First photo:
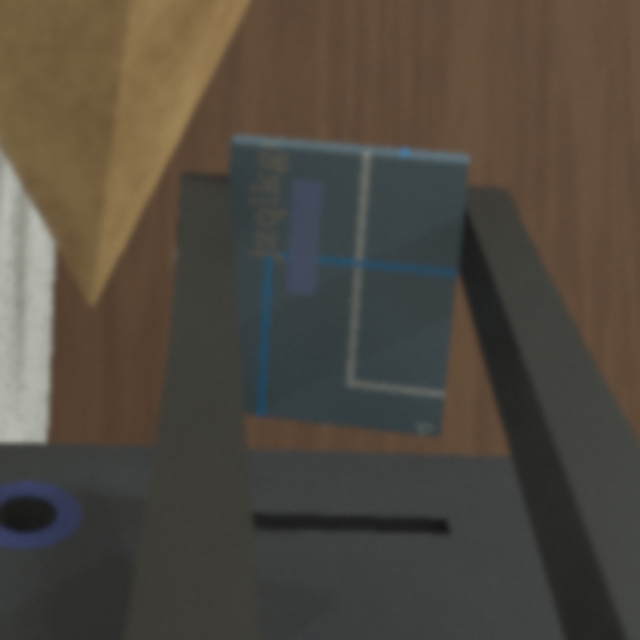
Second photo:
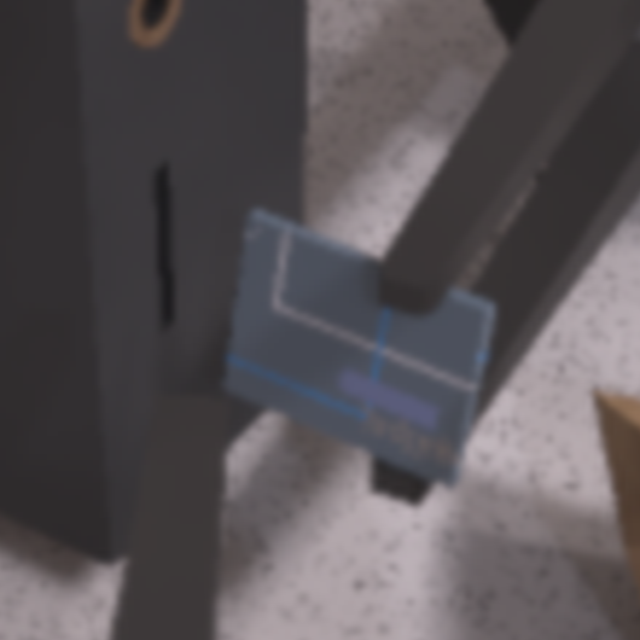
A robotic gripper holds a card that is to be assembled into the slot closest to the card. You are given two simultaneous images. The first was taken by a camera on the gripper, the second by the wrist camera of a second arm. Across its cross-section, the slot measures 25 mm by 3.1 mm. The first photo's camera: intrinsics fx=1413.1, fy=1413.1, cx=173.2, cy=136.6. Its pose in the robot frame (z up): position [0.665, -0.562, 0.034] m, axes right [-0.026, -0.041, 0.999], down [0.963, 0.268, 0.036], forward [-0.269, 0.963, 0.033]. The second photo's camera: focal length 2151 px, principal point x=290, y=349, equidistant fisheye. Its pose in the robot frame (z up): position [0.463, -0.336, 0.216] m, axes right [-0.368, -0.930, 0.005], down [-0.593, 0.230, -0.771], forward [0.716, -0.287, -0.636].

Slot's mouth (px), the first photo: x=337, y=523
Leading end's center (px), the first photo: x=329, y=420
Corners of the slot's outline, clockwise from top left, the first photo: x=225, y=511, x=446, y=517, x=452, y=534, x=226, y=528
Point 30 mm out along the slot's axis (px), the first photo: x=362, y=280
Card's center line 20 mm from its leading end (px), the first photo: x=341, y=255
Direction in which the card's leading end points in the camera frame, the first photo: [-0.02, 0.94, 0.35]
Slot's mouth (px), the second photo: x=164, y=249
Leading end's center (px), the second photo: x=239, y=300
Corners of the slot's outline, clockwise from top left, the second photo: x=154, y=171, x=169, y=159, x=175, y=322, x=160, y=335
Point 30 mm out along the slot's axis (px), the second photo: x=376, y=332
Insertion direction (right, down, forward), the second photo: [-0.84, -0.34, 0.41]
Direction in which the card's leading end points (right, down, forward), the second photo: [-0.85, -0.36, 0.39]
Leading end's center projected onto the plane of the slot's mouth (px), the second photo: x=157, y=267
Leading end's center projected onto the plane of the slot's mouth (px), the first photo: x=320, y=513
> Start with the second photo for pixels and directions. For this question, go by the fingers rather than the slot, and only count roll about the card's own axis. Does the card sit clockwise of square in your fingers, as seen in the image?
Yes
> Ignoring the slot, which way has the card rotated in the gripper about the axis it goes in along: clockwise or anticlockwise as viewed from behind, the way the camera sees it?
clockwise
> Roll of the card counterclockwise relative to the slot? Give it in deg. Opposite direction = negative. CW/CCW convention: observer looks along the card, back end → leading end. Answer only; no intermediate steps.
-12
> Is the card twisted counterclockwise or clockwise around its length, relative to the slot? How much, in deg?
12° clockwise
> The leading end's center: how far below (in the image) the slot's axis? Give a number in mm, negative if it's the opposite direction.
2
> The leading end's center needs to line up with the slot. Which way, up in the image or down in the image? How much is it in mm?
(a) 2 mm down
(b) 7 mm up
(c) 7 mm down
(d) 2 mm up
d
